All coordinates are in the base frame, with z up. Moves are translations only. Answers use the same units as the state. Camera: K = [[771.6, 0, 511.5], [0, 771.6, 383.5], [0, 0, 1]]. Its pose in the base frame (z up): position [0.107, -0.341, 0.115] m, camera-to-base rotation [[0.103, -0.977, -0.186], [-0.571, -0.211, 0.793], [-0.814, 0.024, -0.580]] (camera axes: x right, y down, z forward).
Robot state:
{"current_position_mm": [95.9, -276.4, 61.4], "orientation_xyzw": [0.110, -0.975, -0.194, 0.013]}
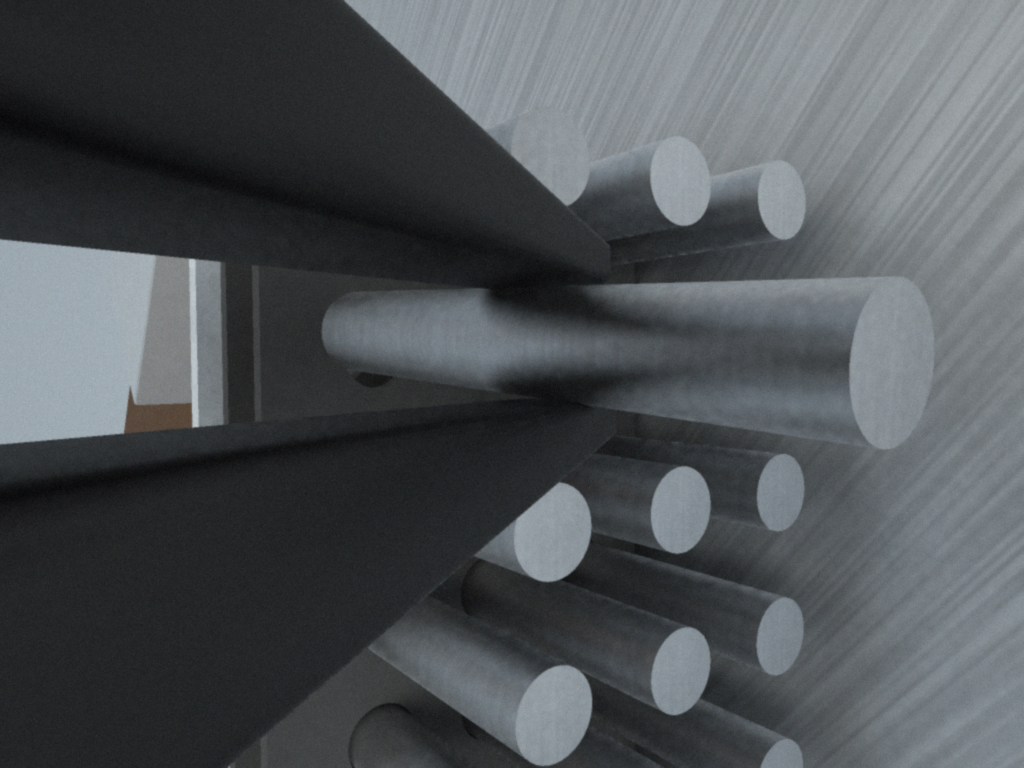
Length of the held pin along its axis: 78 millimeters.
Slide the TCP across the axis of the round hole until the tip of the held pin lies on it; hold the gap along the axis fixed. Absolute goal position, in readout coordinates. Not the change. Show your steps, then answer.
Now at [95.9, -276.4, 61.4]
Move by [-2.7, -0.5, -8.3]
x: 95.9 - 2.7 = 93.2
y: -276.4 - 0.5 = -276.9
z: 61.4 - 8.3 = 53.1
=> [93.2, -276.9, 53.1]
